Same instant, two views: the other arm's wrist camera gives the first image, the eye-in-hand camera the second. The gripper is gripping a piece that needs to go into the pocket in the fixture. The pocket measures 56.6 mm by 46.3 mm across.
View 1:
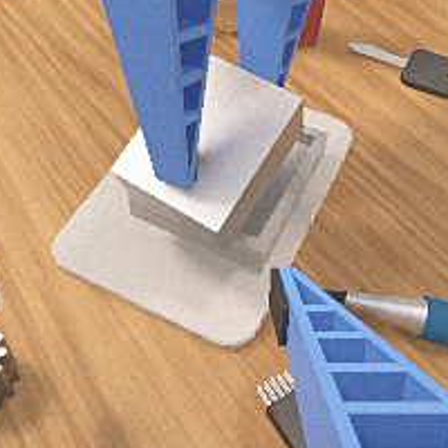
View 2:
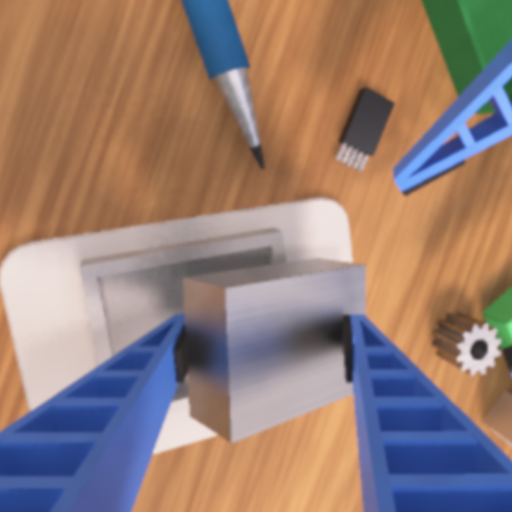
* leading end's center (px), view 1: (216, 161)
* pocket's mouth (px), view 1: (233, 162)
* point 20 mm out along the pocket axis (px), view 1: (236, 125)
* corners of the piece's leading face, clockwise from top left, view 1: (207, 81), (304, 128), (226, 251), (129, 193)
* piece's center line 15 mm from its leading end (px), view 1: (209, 143)
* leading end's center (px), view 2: (259, 330)
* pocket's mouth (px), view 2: (200, 327)
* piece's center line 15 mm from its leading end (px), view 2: (289, 339)
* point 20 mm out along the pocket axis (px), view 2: (209, 346)
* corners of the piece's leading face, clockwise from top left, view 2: (182, 277), (318, 257), (320, 371), (189, 416)
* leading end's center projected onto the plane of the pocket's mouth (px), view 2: (247, 316)
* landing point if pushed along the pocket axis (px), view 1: (214, 191)

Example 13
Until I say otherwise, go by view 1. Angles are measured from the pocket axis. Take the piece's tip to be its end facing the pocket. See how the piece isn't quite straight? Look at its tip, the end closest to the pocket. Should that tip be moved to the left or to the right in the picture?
Left

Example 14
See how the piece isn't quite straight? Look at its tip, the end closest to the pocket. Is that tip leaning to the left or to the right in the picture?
Right

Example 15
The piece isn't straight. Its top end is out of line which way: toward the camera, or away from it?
toward

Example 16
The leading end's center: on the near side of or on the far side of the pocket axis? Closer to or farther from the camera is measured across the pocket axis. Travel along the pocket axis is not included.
near side

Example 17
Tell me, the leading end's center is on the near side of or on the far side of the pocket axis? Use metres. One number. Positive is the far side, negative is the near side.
-0.0151

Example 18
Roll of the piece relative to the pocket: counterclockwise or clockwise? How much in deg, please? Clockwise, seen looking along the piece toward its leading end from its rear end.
7 degrees clockwise

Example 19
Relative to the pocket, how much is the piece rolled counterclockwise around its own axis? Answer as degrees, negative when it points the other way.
-7

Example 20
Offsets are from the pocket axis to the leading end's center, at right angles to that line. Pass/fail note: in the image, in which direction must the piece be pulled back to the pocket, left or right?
Right

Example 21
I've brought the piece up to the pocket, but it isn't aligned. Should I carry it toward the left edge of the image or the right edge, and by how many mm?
The right edge, 6.2 mm

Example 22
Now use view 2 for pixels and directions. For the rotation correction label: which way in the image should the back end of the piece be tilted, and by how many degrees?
Left, 21°

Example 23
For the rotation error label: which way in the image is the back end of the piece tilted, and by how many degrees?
Right, 21°
